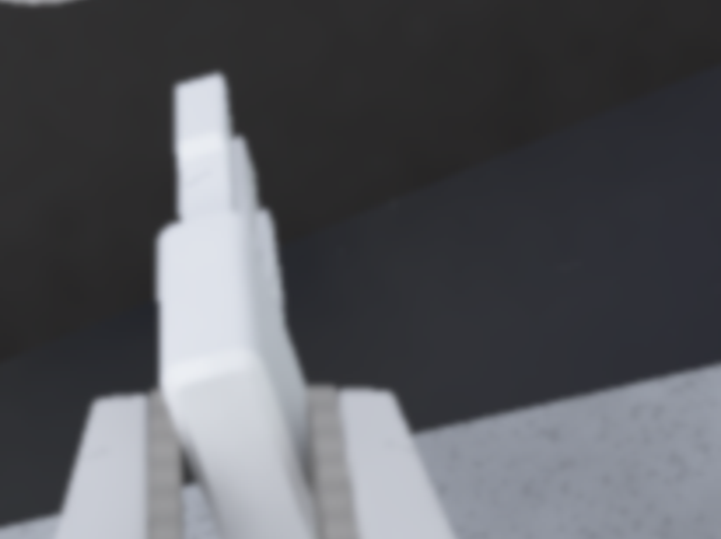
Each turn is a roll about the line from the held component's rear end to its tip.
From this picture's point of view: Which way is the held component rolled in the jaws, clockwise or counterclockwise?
counterclockwise
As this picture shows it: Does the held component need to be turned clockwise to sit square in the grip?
yes
